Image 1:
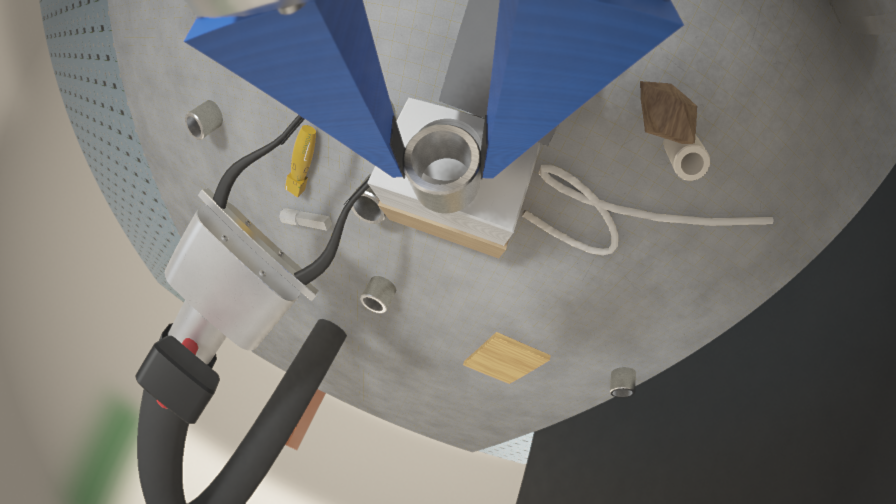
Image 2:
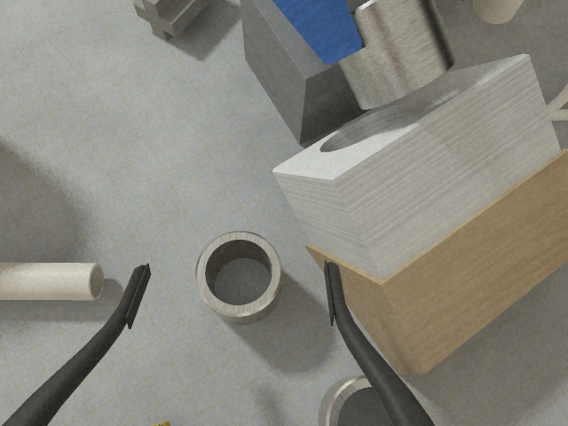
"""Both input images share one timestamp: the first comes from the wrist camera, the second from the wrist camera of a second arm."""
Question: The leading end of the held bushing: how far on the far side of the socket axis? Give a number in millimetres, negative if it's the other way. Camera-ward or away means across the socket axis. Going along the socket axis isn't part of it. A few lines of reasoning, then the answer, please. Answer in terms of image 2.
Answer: Image 2: leading end at (406, 83), socket at (365, 127)
Image 1: leading end at (446, 181), socket at (446, 148)
Let g be the gap along the axis, d the offset away from image 2's camera, and s the offset to the right in image 2
s ≈ 18.0 mm
In image 2 it looks 6.7 mm out along the axis: 0.98 g + 0.19 d - 0.01 s = 6.7
In image 1 it looks -1.4 mm across the axis (right is positive): 0.81 d + 0.58 s = -1.4
Solving: g = 9.9 mm, d = -14.6 mm
Answer: -14.6
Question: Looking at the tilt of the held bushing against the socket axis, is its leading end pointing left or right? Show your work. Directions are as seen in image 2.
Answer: Leading end at (406, 83)
20 mm back along its center line: (379, 24)
If it were straight, that would be at (381, 24)
The difference has a component of 1.8 px left
At about 3.47 px/mm, that's 1.8 / 3.47 = 0.5 mm
Its tail end leans asin(0.5 / 20) = 1° that way, so its leading end points right
Answer: Right
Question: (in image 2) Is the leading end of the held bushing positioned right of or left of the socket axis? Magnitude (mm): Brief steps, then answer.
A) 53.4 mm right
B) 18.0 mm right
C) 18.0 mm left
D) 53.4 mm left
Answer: Leading end at (406, 83), socket at (365, 127)
Gap along the axis ≈ 9.8 mm
Pushed straight in, it lands at (418, 111)
Its miss has a component of 54.2 px right
Scale that way ≈ 3.01 px/mm
Offset = 54.2 / 3.01 = 18.0 mm
Answer: B
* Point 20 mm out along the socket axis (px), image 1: (445, 129)
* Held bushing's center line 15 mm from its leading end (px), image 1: (443, 169)
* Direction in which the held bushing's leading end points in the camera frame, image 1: [0.07, 0.16, 0.98]
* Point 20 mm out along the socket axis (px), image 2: (342, 76)
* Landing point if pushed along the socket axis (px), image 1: (446, 188)
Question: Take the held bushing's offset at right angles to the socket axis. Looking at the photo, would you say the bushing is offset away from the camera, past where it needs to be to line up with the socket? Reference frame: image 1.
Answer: No
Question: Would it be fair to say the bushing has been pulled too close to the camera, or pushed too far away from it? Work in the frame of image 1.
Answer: pulled
